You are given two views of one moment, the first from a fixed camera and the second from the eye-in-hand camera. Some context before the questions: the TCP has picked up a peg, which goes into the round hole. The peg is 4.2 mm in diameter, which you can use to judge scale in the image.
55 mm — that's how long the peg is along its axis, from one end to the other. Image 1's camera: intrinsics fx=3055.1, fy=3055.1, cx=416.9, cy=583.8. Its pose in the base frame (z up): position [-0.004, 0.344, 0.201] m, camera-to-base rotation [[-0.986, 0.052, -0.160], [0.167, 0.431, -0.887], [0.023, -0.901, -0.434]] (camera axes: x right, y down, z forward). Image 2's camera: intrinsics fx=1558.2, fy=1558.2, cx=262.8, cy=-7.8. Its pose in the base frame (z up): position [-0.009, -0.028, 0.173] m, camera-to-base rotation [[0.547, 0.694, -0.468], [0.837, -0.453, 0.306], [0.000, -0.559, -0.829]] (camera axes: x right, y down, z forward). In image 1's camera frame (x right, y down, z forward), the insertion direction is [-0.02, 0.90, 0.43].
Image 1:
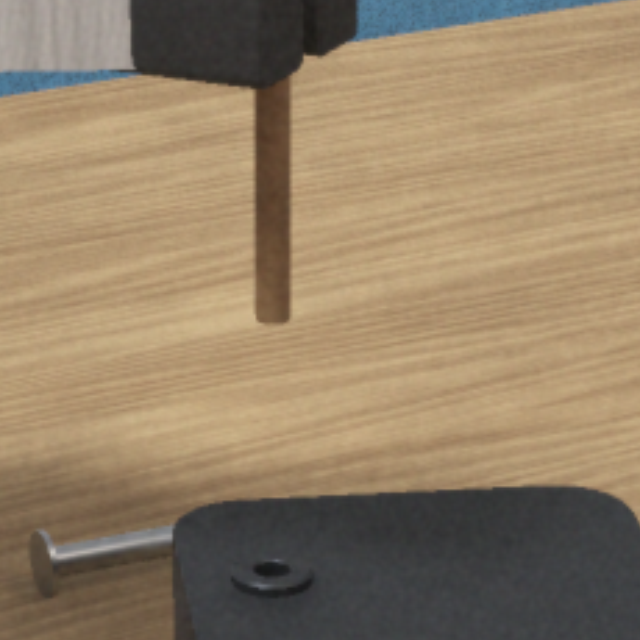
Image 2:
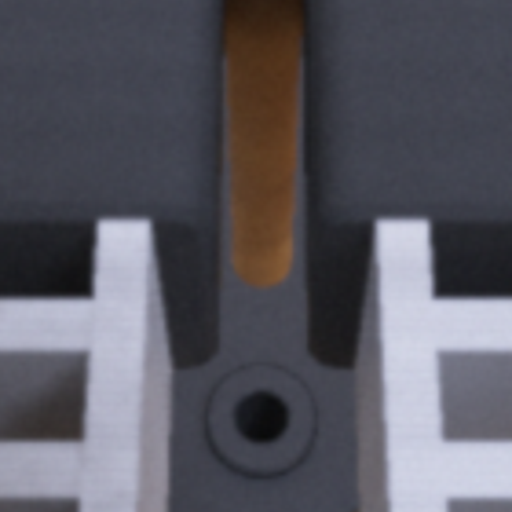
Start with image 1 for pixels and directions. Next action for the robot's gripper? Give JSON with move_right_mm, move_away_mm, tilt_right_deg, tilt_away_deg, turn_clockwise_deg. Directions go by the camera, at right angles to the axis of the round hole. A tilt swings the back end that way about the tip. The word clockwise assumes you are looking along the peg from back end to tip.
{"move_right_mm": 0.0, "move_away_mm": 0.1, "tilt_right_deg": 0, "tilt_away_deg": 0, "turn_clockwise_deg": 0}
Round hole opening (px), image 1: (272, 568)
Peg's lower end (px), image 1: (272, 318)
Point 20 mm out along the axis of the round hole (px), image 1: (272, 422)
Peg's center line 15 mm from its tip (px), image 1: (272, 200)
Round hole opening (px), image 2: (261, 416)
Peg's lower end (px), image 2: (262, 260)
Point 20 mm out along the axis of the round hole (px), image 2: (261, 331)
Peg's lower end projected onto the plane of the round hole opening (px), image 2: (262, 416)
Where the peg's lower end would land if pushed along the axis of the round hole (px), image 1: (272, 568)
